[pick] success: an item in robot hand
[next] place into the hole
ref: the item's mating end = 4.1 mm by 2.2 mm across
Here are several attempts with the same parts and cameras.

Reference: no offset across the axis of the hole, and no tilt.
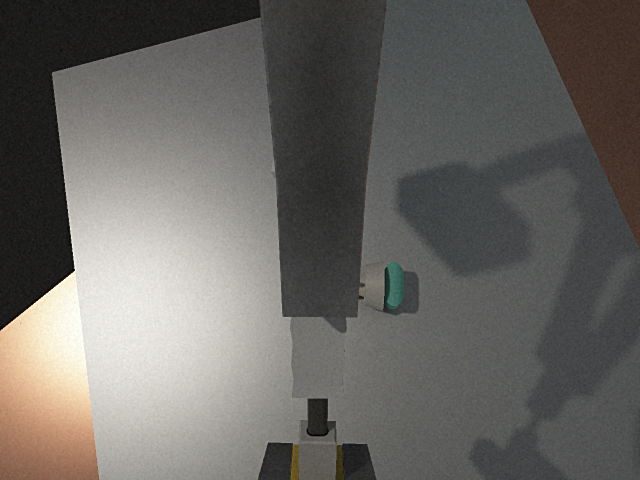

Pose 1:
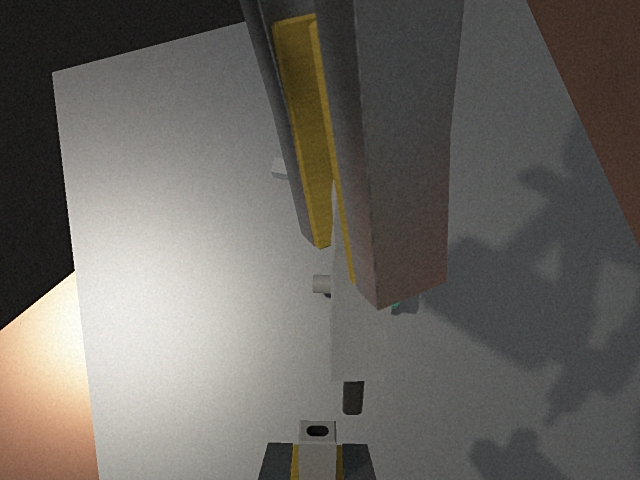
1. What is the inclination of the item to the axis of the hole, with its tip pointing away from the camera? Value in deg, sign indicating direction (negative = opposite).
4.5
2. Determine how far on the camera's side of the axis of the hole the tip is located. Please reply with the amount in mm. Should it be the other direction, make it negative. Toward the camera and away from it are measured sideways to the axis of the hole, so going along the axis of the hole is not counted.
-1.0
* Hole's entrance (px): (317, 430)
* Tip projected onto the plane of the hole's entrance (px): (351, 429)

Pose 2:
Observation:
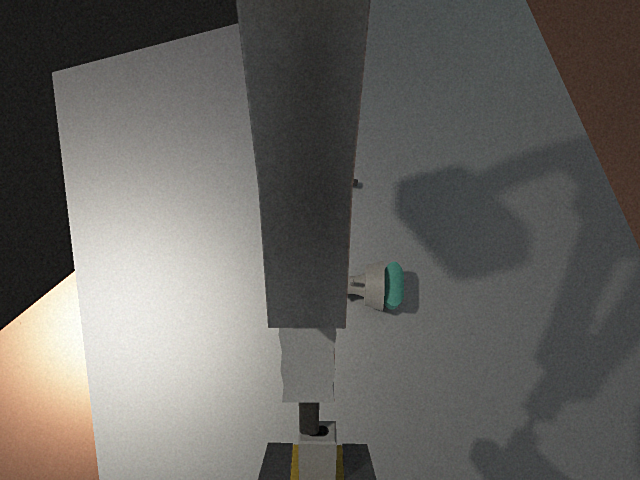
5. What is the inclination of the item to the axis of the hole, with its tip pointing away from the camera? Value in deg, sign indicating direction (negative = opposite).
3.2
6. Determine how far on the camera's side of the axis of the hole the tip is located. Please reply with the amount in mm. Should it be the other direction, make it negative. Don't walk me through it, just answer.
0.1
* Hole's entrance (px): (317, 430)
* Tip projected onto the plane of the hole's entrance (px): (309, 431)

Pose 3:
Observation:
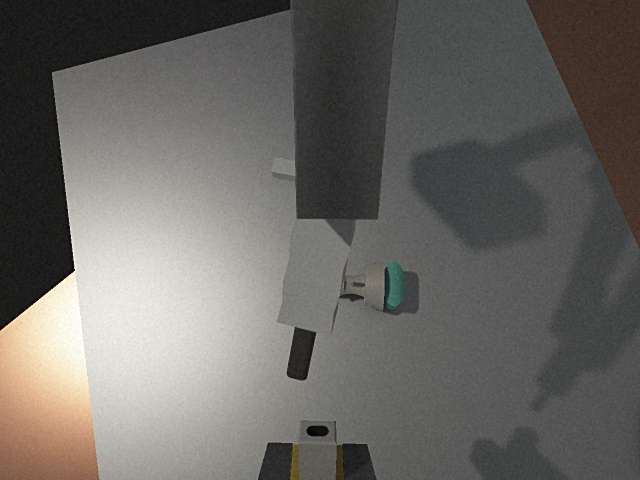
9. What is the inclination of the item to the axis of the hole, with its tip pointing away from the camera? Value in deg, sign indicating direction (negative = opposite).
-3.5
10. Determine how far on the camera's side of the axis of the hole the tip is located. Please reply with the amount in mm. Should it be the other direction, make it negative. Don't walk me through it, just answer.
0.6
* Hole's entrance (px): (317, 430)
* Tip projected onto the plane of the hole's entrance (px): (297, 433)
